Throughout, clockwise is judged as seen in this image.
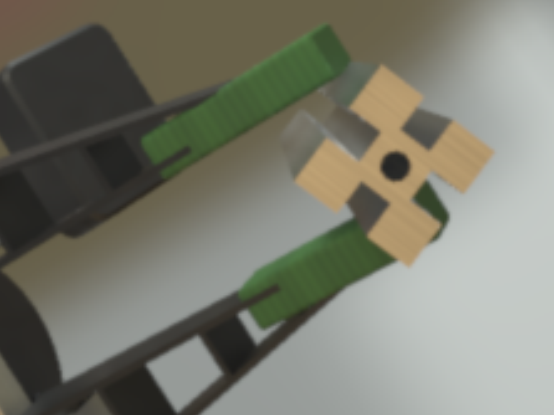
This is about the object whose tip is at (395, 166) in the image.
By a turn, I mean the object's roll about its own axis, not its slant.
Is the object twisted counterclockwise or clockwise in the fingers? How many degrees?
20 deg counterclockwise
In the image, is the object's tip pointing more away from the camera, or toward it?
Toward
